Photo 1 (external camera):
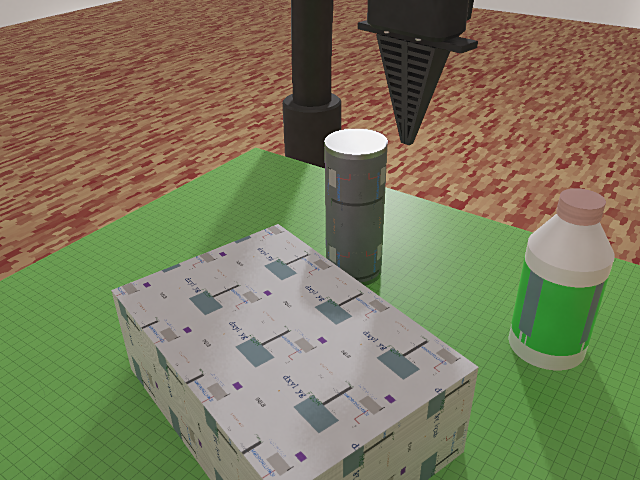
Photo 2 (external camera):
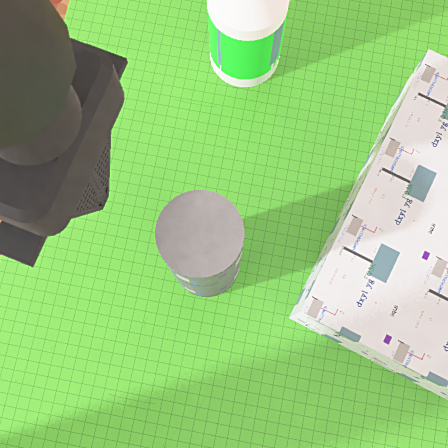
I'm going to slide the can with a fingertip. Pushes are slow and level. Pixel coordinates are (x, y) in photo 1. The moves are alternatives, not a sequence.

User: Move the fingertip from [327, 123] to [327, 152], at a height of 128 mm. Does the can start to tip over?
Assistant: Yes.

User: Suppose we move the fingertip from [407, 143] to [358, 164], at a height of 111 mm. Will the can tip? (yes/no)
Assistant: yes
